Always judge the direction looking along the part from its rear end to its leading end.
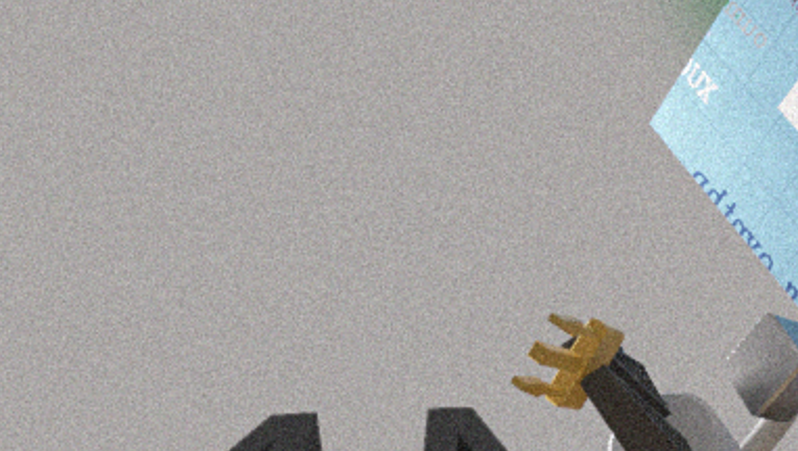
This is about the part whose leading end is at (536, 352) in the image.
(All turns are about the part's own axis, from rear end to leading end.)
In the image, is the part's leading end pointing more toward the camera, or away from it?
toward
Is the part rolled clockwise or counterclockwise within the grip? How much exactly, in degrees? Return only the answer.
19.9° clockwise
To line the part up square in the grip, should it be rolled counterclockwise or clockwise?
counterclockwise
